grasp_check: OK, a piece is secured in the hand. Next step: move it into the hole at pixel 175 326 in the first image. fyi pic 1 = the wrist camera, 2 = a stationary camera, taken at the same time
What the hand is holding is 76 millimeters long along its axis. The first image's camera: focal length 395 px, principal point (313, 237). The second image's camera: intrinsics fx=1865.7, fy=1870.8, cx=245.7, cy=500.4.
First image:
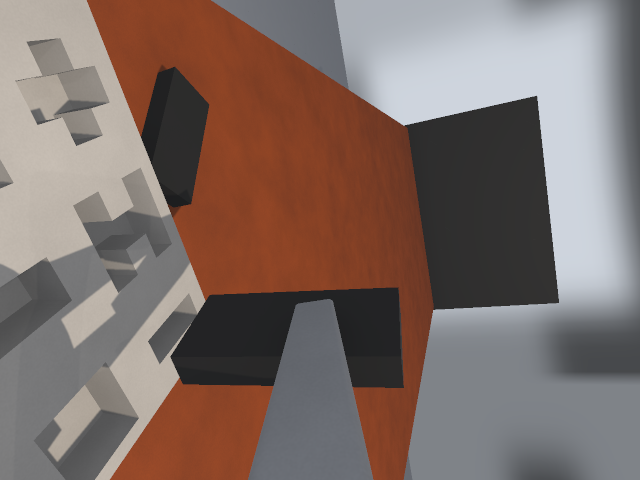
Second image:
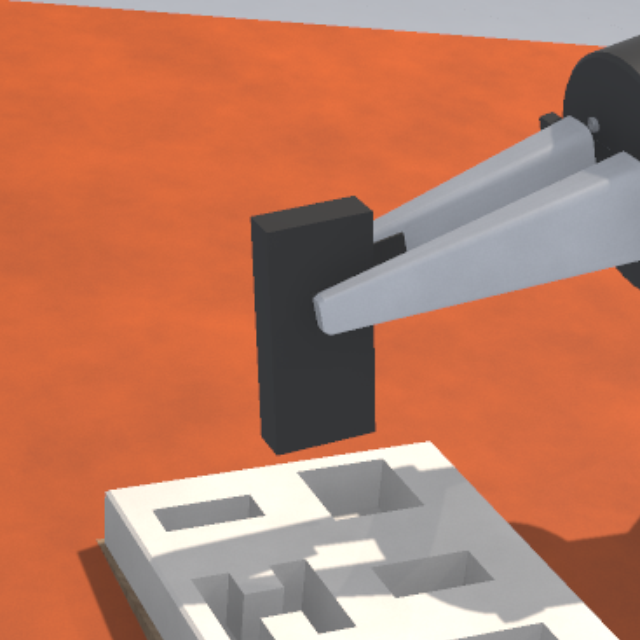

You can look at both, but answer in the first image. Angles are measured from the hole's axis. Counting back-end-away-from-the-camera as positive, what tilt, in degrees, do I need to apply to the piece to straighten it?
-4.9 degrees
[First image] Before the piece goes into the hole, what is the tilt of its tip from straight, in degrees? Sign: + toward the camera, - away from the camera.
+4.9°
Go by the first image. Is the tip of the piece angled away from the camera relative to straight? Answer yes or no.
no
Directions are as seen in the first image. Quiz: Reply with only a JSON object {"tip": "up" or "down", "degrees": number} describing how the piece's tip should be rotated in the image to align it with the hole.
{"tip": "up", "degrees": 3.3}
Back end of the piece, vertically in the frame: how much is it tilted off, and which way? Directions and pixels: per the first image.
3.3°, up
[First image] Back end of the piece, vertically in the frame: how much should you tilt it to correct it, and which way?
3.3°, down
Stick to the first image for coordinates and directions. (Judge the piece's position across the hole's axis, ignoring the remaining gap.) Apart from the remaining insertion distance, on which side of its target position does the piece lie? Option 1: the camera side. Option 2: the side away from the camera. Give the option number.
1
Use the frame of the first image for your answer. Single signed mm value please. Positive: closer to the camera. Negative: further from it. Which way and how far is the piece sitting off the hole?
34.8
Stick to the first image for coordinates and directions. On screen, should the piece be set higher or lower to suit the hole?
higher
